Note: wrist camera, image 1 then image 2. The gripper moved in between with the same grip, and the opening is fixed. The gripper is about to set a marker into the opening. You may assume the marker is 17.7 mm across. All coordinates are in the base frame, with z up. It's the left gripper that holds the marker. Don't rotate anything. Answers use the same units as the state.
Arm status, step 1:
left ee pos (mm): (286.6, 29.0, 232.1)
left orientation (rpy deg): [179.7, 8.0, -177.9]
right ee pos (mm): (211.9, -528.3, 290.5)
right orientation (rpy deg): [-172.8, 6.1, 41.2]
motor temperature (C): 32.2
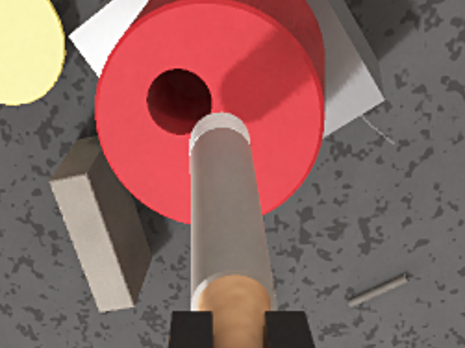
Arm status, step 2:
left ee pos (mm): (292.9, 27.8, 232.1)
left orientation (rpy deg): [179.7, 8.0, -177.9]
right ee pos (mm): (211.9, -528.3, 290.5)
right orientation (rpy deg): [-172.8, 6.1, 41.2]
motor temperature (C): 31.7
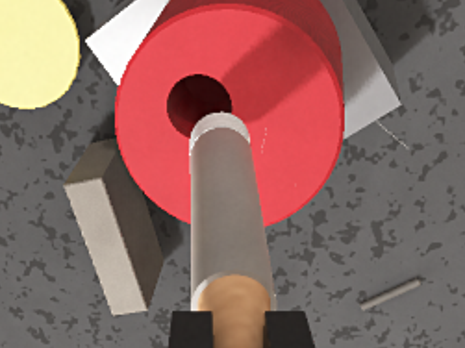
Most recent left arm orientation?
[179.7, 8.0, -177.9]

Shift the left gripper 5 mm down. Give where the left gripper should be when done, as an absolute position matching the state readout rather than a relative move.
(292.9, 27.8, 227.1)
